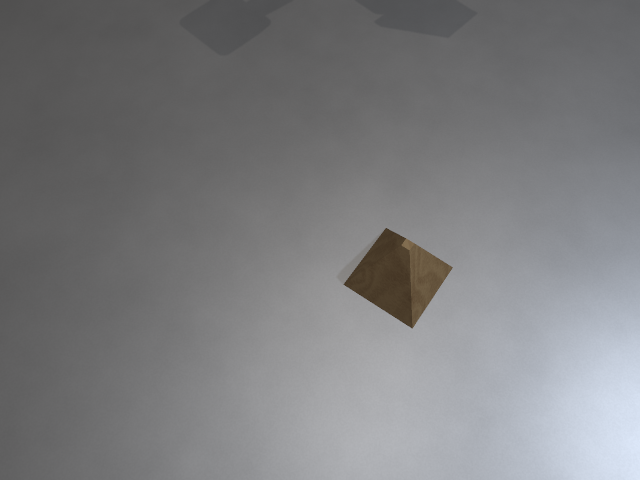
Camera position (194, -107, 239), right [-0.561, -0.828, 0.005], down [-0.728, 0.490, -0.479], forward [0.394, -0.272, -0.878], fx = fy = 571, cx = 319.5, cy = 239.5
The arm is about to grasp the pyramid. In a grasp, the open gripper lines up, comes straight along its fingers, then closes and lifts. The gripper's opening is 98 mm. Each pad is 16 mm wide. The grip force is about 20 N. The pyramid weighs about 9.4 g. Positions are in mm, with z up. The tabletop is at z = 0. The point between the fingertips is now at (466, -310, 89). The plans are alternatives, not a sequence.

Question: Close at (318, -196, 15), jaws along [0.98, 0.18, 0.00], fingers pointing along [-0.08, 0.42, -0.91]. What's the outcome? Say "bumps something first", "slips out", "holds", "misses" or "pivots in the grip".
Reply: bumps something first

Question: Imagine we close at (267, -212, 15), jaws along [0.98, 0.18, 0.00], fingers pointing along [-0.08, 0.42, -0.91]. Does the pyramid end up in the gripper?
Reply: No
